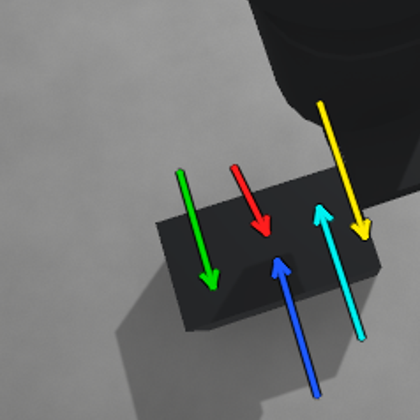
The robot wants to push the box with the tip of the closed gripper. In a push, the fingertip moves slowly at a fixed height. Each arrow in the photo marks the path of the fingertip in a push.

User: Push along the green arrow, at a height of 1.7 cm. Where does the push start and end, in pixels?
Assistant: From (179, 172) to (213, 287)

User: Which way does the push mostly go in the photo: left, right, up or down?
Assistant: down

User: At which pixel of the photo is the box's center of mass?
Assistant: (273, 251)

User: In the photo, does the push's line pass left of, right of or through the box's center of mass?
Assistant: Left of it

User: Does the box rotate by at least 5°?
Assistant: Yes
